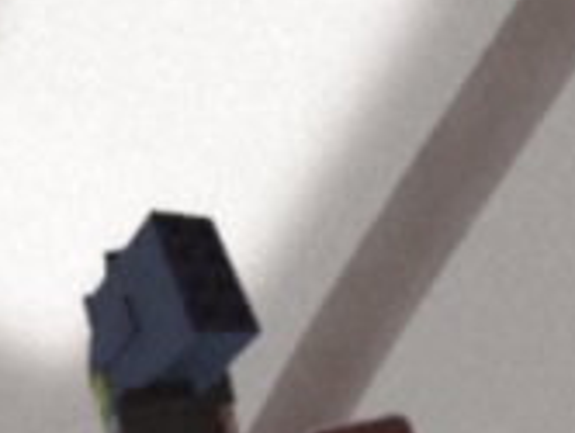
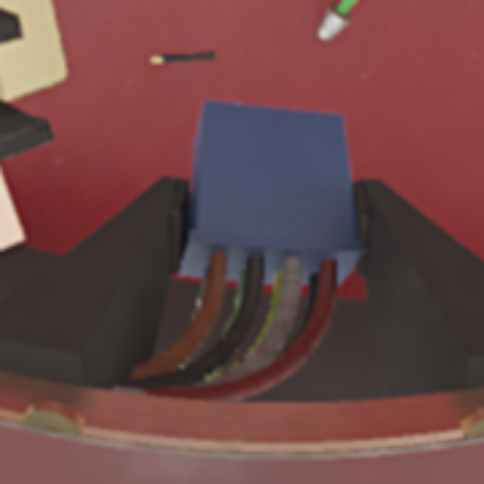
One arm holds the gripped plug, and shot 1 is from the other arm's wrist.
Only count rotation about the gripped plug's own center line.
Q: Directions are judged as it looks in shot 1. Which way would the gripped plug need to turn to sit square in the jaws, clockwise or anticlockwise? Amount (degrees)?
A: Clockwise, 12°
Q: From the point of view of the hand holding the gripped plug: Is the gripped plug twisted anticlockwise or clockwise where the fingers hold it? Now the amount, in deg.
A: Clockwise, 12°
